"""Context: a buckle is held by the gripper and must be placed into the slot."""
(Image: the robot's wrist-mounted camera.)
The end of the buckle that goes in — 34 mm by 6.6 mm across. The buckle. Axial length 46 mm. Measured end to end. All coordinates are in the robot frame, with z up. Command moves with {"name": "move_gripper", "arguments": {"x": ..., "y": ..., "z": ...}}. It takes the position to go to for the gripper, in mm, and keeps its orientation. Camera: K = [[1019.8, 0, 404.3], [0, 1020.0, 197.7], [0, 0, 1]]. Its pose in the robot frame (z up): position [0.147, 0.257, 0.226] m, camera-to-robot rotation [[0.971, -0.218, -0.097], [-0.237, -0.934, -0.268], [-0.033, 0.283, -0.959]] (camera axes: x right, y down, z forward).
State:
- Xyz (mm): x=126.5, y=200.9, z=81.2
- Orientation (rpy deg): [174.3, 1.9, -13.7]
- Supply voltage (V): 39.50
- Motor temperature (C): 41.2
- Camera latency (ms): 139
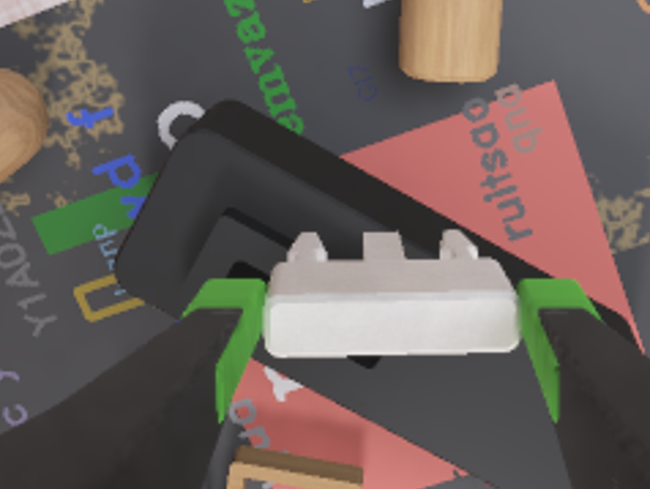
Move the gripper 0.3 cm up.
{"name": "move_gripper", "arguments": {"x": 126.5, "y": 200.9, "z": 84.2}}
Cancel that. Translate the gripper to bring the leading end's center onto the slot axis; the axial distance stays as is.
{"name": "move_gripper", "arguments": {"x": 107.5, "y": 188.5, "z": 81.2}}
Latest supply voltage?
39.50 V
